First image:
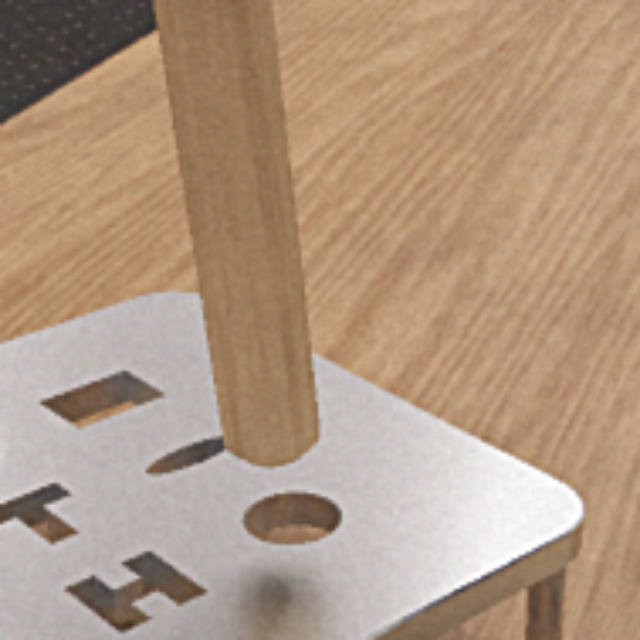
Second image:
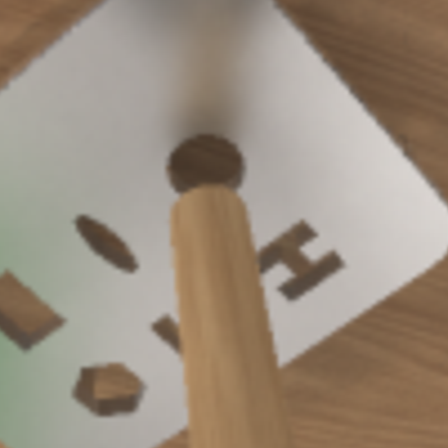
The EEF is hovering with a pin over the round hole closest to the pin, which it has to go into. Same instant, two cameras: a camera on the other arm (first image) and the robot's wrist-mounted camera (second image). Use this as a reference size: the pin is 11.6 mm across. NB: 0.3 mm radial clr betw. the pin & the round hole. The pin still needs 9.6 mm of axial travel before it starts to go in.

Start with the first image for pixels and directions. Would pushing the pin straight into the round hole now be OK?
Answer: No. Swing the pin's tail end 3° to the right and 3° away from the viewer, pivoting on its tip. Shift the pin 1.7 mm to the right. Then guide it straight in.

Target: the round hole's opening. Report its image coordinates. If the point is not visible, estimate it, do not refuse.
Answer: (292, 517)

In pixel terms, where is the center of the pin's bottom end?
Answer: (274, 449)

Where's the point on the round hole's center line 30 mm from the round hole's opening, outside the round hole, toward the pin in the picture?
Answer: (277, 290)

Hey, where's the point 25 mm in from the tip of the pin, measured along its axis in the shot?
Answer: (248, 257)

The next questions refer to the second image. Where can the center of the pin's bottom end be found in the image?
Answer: (207, 211)

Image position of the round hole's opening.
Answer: (206, 169)

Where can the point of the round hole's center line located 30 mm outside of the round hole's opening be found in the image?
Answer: (211, 281)

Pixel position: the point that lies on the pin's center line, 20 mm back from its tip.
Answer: (220, 295)

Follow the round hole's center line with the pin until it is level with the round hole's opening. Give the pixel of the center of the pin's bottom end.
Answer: (206, 179)

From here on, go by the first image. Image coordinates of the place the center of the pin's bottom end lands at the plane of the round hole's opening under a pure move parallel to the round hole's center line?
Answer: (278, 518)
